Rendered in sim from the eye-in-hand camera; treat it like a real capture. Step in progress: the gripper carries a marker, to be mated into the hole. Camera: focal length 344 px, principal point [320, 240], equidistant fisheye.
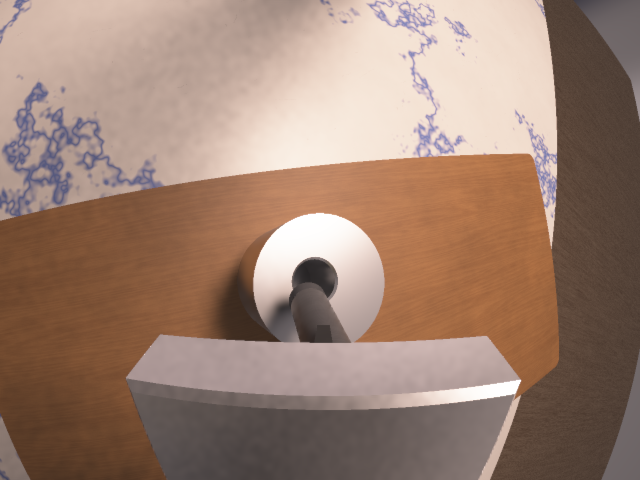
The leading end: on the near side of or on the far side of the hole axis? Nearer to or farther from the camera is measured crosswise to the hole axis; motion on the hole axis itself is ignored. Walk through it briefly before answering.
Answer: Leading end at [306, 298], hole at [315, 281]
Gap along the axis ≈ 14.6 mm
Pushed straight in, it lands at [297, 296]
Its miss has a component of 15.1 px to the near side
Scale that way ≈ 1.78 px/mm
Offset = 15.1 / 1.78 = 8.5 mm
Answer: Near side

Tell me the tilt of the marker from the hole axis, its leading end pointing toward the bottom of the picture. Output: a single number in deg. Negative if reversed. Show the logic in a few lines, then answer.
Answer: Leading end at [306, 298]
20 mm back along its center line: [314, 317]
If it were straight, that would be at [322, 302]
The difference has a component of 16.4 px toward the bottom of the picture
At about 2.29 px/mm, that's 16.4 / 2.29 = 7.2 mm
Its back end leans asin(7.2 / 20) = 21° that way, so its leading end points toward the top of the picture
Answer: -21

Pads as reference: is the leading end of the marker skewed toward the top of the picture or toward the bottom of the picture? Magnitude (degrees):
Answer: 0°

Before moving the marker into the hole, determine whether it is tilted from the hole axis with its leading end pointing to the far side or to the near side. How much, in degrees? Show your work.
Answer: Leading end at [306, 298]
20 mm back along its center line: [314, 317]
If it were straight, that would be at [322, 302]
The difference has a component of 3.9 px to the near side
At about 2.14 px/mm, that's 3.9 / 2.14 = 1.8 mm
Its back end leans asin(1.8 / 20) = 5° that way, so its leading end points to the far side
Answer: 5° to the far side

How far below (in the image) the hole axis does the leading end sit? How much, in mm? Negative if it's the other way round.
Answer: +9.4

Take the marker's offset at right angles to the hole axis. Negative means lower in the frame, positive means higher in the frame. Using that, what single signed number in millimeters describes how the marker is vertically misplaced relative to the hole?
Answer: -9.4 mm
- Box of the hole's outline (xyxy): [294, 259, 335, 303]
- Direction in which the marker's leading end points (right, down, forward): [-0.20, -0.26, 0.95]
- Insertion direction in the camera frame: [-0.36, 0.08, 0.93]
